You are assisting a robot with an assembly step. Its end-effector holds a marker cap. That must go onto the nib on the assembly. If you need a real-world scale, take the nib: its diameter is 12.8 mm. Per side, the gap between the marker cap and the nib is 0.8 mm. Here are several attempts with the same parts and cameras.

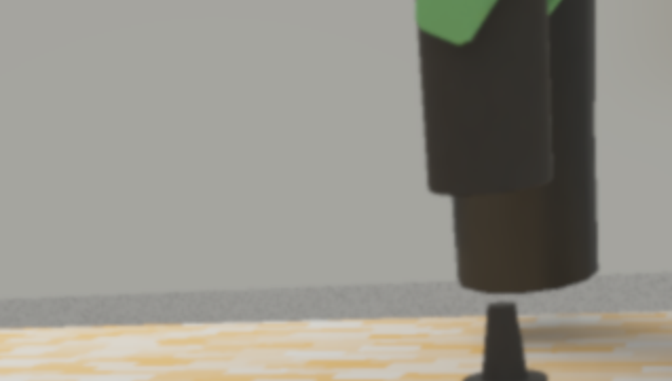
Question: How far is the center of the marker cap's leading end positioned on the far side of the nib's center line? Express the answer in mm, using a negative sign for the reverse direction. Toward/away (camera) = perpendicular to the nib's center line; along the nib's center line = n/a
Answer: 3.2
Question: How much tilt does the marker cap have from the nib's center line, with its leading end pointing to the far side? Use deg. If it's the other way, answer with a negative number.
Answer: 5
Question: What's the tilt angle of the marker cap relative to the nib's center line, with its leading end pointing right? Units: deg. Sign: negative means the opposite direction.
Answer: 0
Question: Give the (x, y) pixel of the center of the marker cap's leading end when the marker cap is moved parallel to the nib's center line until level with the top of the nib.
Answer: x=494, y=300

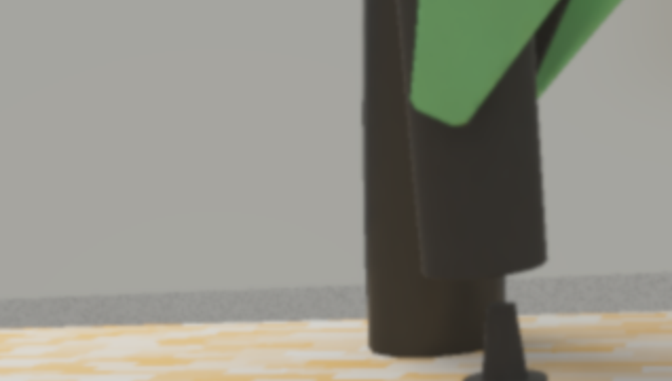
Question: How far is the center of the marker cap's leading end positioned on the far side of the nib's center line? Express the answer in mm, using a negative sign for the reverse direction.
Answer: -1.2
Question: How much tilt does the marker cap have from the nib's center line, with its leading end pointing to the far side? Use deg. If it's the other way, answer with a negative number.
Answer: 2
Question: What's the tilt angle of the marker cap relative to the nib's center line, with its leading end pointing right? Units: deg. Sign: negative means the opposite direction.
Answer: 2
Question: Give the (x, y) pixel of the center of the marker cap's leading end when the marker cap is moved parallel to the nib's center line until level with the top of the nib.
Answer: x=486, y=306

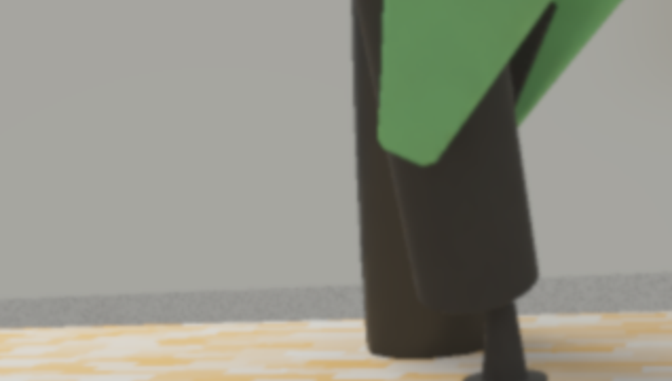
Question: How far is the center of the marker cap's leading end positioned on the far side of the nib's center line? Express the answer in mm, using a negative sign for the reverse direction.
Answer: 0.9
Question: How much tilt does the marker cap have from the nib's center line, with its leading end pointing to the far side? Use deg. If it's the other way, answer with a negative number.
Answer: 17
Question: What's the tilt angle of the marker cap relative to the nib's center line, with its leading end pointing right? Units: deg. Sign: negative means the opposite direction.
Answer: 6
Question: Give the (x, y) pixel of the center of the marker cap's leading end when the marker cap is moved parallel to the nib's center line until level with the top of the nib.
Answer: x=478, y=304

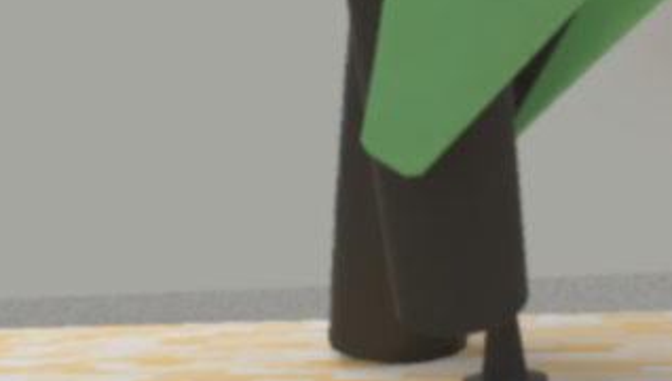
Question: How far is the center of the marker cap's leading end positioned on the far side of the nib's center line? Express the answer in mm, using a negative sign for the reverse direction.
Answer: -13.6
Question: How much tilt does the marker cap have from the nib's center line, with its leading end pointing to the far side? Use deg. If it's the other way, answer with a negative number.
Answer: 20
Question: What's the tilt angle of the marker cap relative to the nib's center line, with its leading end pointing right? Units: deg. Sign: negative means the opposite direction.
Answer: 3
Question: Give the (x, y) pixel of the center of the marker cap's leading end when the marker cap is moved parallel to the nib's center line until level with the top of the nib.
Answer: x=462, y=325

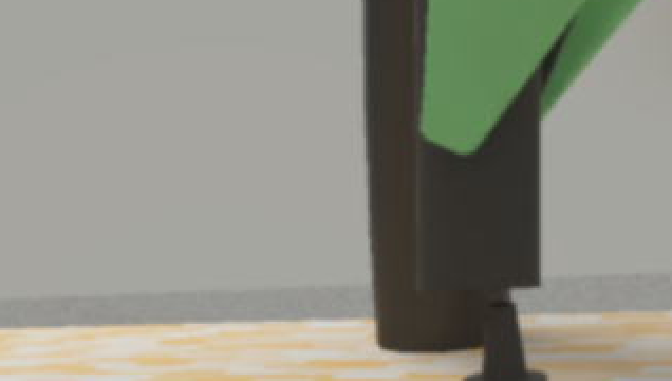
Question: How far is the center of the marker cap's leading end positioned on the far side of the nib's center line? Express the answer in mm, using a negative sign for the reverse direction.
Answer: 0.8
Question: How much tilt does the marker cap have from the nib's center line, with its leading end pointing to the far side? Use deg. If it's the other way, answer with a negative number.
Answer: -10
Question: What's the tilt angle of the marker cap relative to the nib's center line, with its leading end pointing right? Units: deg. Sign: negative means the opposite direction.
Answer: -2
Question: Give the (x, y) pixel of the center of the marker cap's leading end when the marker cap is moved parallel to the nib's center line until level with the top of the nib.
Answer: x=479, y=304

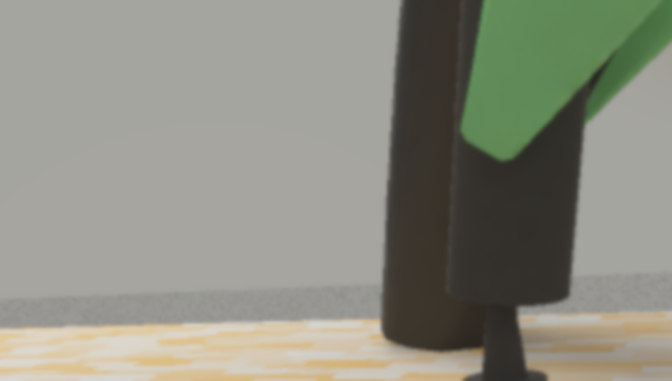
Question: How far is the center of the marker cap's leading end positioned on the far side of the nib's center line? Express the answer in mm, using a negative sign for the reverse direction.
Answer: 1.3
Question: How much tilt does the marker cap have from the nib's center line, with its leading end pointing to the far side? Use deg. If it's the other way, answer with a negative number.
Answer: 2
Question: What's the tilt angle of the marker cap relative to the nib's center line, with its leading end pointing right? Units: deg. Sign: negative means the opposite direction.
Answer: -6
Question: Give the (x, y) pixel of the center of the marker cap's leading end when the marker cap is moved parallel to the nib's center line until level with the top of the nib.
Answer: x=507, y=302

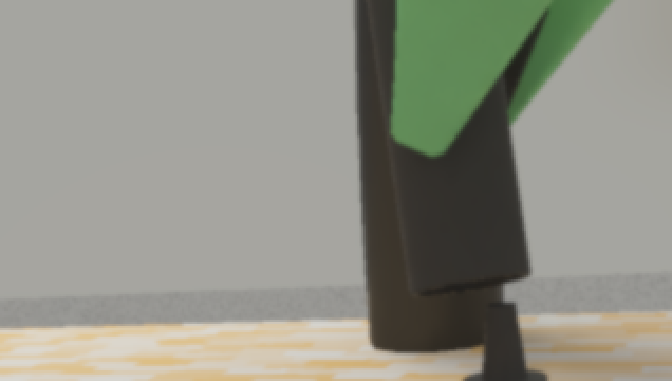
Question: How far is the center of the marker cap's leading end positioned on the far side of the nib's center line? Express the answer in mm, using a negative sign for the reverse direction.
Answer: 1.1
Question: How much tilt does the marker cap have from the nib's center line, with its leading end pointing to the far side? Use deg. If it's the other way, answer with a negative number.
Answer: -14
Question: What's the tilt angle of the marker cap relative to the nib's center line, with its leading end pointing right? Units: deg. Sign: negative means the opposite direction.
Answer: 5
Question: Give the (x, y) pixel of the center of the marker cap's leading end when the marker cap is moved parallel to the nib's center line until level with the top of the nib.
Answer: x=471, y=304

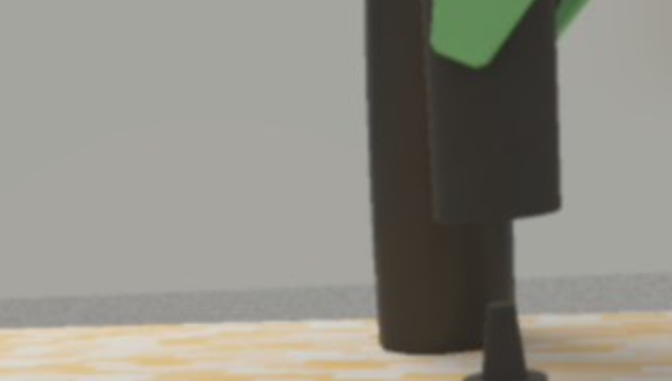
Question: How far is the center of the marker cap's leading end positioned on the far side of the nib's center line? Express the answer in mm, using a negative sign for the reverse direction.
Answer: 0.0
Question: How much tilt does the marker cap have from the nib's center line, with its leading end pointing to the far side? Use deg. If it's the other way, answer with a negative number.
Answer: 0
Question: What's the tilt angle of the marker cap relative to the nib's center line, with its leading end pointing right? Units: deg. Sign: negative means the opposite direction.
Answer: 0
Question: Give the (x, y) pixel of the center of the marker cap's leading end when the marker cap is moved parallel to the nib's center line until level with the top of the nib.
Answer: x=501, y=304
